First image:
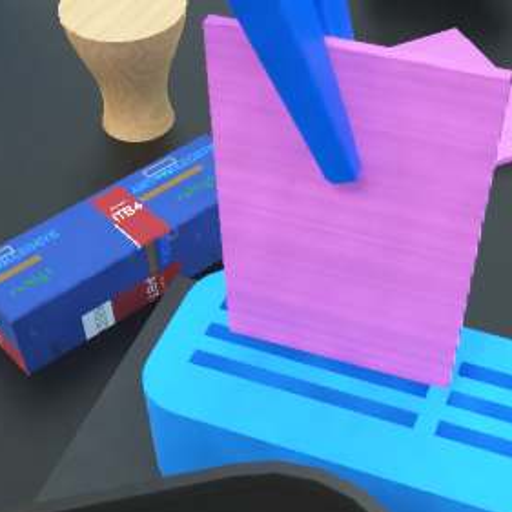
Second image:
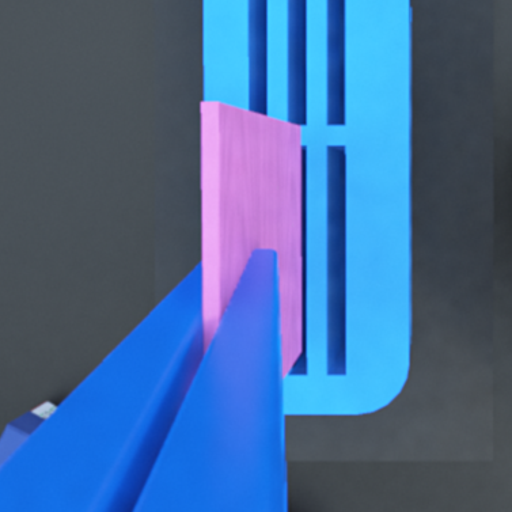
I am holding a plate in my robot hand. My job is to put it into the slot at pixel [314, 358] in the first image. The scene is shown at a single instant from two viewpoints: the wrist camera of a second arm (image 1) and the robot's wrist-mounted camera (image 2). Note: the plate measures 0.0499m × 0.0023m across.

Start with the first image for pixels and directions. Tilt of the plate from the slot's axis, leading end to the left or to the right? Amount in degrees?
1° right
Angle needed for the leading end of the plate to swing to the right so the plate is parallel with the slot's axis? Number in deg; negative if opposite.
-1
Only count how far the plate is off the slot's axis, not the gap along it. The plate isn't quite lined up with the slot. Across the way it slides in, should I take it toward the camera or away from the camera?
away
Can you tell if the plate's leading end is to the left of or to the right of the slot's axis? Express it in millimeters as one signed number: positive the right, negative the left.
4.8
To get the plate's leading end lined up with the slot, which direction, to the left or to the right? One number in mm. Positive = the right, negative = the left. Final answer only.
-4.8
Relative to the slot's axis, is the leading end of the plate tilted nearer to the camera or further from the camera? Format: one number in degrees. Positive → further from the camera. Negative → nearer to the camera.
0
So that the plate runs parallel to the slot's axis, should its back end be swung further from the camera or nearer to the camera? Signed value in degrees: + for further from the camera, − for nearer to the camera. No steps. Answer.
0
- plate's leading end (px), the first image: [337, 356]
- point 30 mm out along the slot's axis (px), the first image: [320, 252]
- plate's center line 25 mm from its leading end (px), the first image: [341, 266]
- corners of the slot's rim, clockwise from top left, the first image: [211, 321], [431, 384], [425, 398], [203, 334]
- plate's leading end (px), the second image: [295, 239]
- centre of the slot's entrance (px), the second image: [297, 260]
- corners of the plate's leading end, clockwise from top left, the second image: [290, 126], [300, 126], [301, 351], [291, 351]
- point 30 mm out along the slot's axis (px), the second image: [271, 277]
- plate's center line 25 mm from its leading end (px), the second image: [274, 251]
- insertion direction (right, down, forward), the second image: [0.00, -0.01, 1.00]
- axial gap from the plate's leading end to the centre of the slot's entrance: 3.1 mm
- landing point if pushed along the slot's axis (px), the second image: [298, 238]
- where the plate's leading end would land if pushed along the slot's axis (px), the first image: [336, 365]
